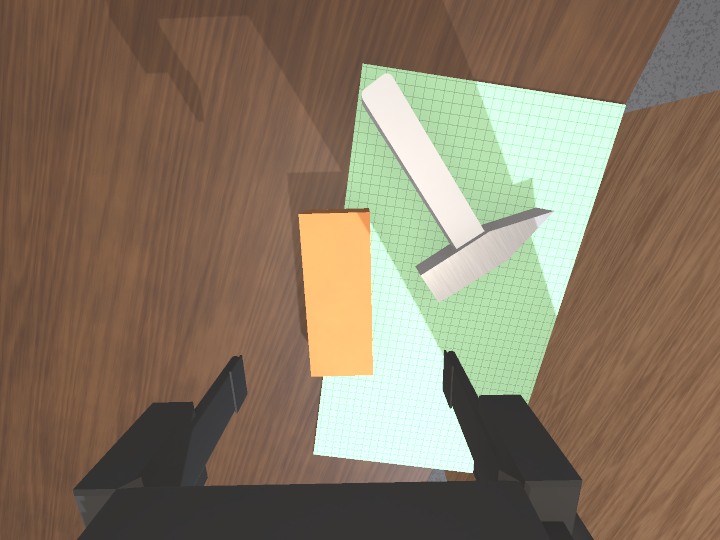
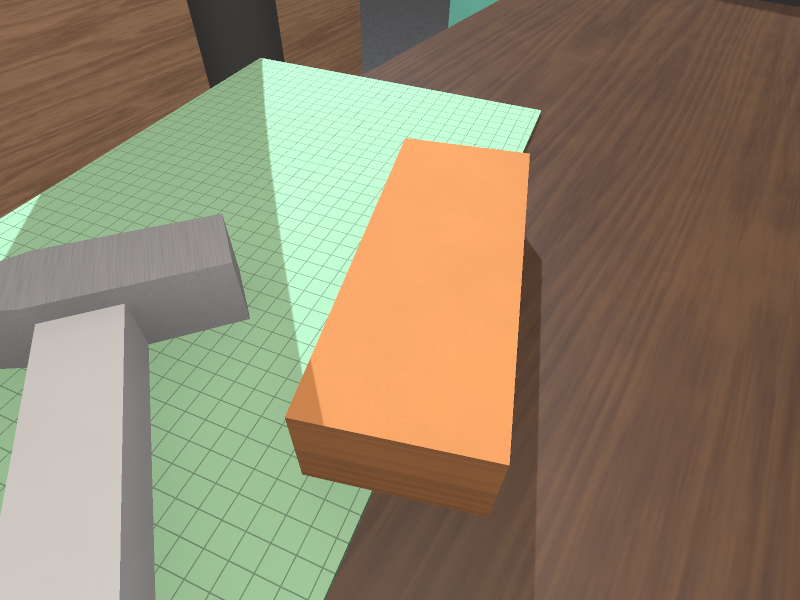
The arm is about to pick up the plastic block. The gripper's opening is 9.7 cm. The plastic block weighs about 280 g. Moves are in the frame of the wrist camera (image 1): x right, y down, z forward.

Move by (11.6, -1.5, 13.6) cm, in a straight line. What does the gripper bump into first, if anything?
Nothing
